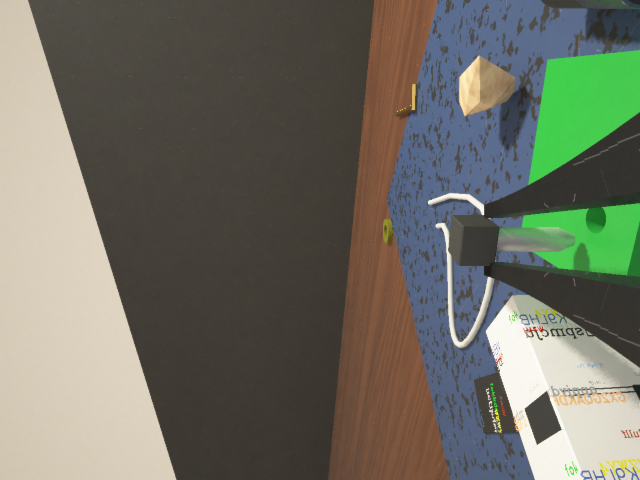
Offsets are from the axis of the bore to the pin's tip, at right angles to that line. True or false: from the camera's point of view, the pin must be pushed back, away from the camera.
False
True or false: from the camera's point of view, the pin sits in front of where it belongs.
False
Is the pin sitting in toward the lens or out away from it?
out
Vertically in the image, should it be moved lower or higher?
Higher
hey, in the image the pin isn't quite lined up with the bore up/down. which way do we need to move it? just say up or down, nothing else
up
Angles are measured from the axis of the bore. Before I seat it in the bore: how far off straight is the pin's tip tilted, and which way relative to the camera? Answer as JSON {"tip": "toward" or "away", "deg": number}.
{"tip": "toward", "deg": 5}
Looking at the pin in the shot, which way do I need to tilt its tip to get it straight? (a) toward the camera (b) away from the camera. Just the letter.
b
